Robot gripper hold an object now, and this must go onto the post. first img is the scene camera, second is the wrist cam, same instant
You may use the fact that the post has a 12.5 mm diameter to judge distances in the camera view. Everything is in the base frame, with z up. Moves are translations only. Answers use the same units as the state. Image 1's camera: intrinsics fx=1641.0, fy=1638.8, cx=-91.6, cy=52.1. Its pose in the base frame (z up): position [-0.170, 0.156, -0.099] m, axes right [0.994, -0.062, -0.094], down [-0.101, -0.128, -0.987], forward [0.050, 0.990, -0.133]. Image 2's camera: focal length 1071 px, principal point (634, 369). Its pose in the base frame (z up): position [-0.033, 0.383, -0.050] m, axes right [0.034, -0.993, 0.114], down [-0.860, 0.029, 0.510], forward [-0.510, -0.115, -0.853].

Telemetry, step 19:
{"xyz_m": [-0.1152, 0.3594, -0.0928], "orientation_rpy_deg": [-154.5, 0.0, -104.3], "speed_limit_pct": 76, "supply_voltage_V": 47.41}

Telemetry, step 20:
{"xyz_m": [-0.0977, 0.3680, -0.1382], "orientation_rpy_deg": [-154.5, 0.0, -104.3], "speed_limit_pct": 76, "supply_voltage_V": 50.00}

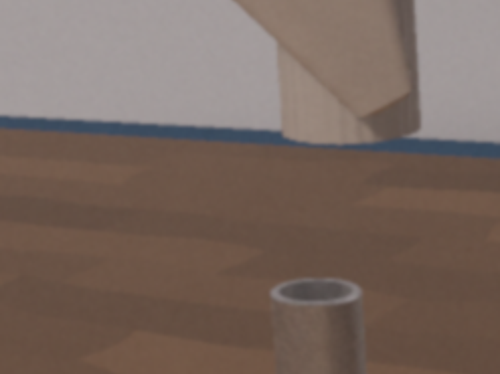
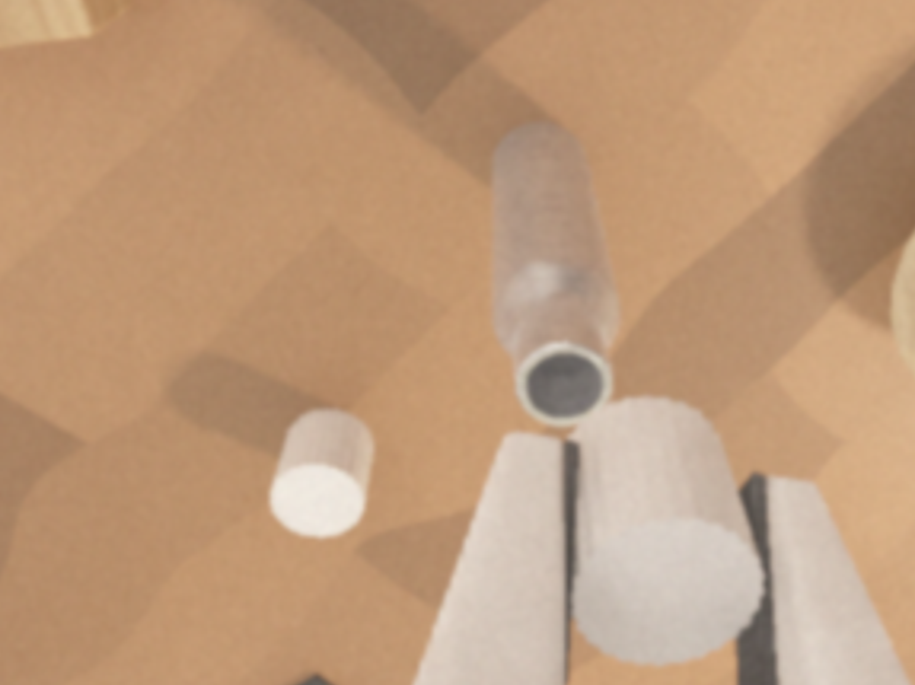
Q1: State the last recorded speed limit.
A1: 76%

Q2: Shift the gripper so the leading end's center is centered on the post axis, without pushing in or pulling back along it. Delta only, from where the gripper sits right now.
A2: [-0.0041, 0.0070, 0.0000]

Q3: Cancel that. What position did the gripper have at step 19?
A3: [-0.1152, 0.3594, -0.0928]
